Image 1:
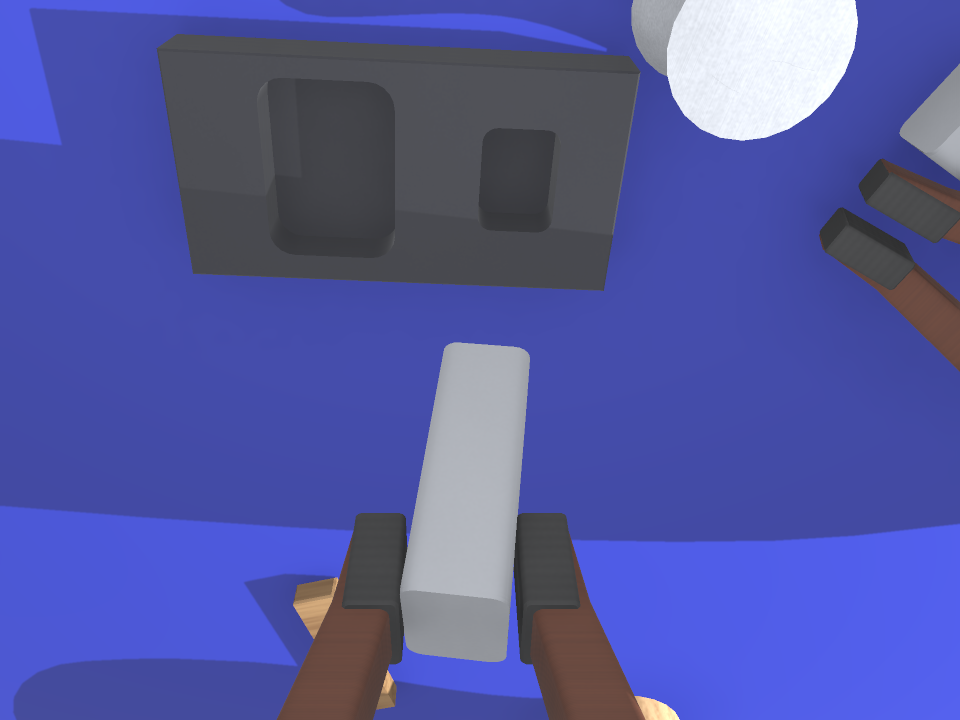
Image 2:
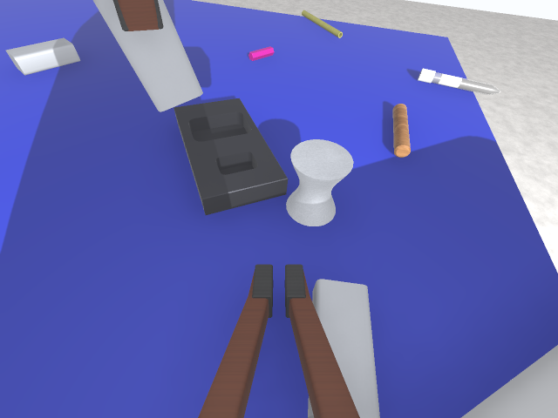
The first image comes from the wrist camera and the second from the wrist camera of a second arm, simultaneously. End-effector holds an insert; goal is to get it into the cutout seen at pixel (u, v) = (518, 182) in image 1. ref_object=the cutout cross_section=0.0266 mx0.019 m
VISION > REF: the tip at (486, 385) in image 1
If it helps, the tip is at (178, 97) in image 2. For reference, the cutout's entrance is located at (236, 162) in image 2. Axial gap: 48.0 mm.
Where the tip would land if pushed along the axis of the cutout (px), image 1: (481, 280)
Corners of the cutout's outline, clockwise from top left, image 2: (214, 158), (250, 150), (259, 167), (221, 175)
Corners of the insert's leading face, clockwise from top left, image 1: (443, 341), (530, 348), (525, 425), (446, 418)
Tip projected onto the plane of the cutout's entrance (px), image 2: (194, 164)
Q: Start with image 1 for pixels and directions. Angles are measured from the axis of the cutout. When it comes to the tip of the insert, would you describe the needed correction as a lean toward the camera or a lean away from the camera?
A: Away
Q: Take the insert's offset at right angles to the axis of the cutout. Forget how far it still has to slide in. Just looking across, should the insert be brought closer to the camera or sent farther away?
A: closer
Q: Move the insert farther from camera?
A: No
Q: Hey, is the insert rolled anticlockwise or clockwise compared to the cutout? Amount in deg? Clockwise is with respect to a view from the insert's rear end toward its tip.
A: Anticlockwise, 3 degrees
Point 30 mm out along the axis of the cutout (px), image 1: (526, 233)
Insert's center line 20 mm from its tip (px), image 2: (159, 59)
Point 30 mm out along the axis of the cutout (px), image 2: (234, 125)
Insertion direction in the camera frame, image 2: [-0.06, 0.64, 0.76]
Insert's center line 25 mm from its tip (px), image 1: (473, 481)
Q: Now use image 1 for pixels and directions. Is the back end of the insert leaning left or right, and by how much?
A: Left, 8°
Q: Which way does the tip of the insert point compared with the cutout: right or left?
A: Right
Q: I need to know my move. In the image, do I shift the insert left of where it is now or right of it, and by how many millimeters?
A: Right of it, 11.8 mm
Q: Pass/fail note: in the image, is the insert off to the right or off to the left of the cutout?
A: Off to the left
